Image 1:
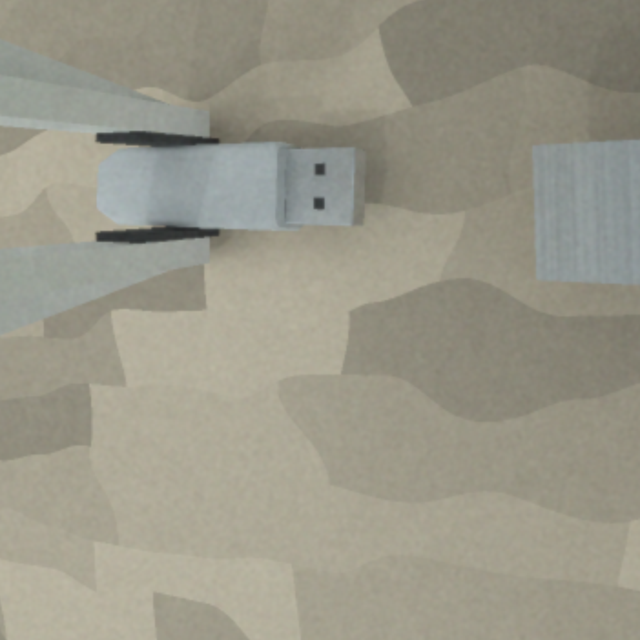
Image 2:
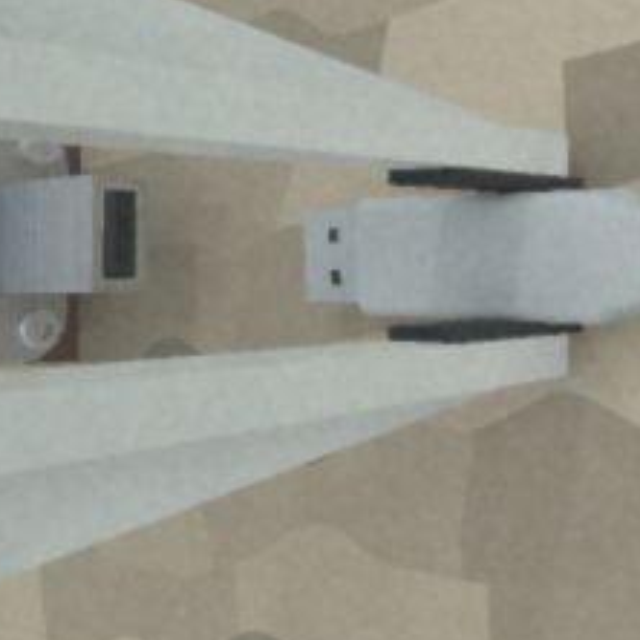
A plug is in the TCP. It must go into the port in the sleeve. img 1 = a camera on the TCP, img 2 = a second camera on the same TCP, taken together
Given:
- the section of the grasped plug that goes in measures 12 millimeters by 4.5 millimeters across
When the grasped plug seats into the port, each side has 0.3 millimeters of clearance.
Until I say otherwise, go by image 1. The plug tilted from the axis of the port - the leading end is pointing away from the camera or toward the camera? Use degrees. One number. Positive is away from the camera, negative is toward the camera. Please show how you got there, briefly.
Leading end at (359, 187)
50 mm back along its center line: (118, 187)
If it were straight, that would be at (122, 193)
The difference has a component of 3.6 px toward the camera
At about 3.75 px/mm, that's 3.6 / 3.75 = 1.0 mm
Its rear end leans asin(1.0 / 50) = 1° that way, so its leading end points away from the camera
=> 1
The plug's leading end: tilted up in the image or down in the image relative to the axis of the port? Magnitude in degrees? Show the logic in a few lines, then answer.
Leading end at (359, 187)
50 mm back along its center line: (118, 187)
If it were straight, that would be at (122, 193)
The difference has a component of 6.4 px up in the image
At about 5.22 px/mm, that's 6.4 / 5.22 = 1.2 mm
Its rear end leans asin(1.2 / 50) = 1° that way, so its leading end points down in the image
=> 1 deg down
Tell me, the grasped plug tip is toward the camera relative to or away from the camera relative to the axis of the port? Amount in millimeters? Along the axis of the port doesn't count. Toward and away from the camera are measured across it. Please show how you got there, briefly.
Image 1: leading end at (359, 187), port at (542, 211)
Image 2: leading end at (317, 255), port at (120, 234)
Let g be the gap along the axis, d the offset away from image 1's camera, and s the offset downward in image 1
s ≈ -3.7 mm
In image 1 it looks 26.0 mm out along the axis: 0.98 g - 0.22 d = 26.0
In image 2 it looks 22.9 mm out along the axis: 0.56 g + 0.83 d + 0.05 s = 22.9
Solving: g = 28.5 mm, d = 8.6 mm
=> 8.6 mm away
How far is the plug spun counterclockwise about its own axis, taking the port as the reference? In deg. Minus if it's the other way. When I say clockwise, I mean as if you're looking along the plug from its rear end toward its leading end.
4
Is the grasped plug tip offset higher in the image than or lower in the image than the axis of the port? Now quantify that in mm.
3.7 mm higher
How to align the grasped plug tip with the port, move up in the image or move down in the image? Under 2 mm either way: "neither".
Down
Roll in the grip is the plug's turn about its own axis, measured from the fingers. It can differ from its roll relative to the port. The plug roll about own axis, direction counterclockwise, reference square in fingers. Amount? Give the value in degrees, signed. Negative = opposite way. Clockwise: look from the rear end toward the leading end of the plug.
3
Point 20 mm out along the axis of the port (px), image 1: (388, 212)
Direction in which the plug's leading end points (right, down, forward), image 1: [0.84, 0.00, -0.54]
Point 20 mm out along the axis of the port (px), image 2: (216, 228)
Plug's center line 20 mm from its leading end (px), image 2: (432, 255)
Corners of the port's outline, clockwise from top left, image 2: (102, 186), (136, 189), (136, 280), (102, 280)
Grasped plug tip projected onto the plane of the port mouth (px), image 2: (176, 260)
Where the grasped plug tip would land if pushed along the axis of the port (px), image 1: (557, 181)
